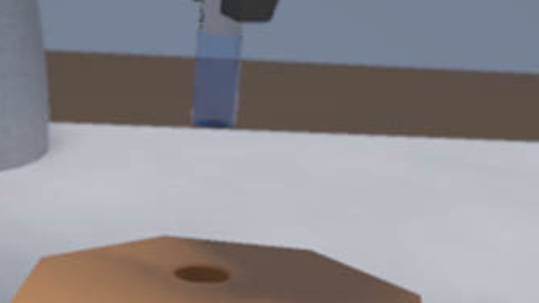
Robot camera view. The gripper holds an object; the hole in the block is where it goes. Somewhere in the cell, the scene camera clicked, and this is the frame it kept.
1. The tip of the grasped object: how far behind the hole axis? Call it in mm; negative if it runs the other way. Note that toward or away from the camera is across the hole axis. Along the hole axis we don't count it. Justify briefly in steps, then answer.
Tip at [213, 124], hole at [201, 272]
Gap along the axis ≈ 29.6 mm
Pushed straight in, it lands at [202, 271]
Its miss has a component of 1.0 px away from the viewer
Scale that way ≈ 1.67 px/mm
Offset = 1.0 / 1.67 = 0.6 mm
Answer: 0.6
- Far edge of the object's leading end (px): [213, 119]
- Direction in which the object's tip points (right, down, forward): [-0.07, 0.93, 0.36]
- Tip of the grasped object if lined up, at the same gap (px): [212, 124]
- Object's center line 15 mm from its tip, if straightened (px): [219, 44]
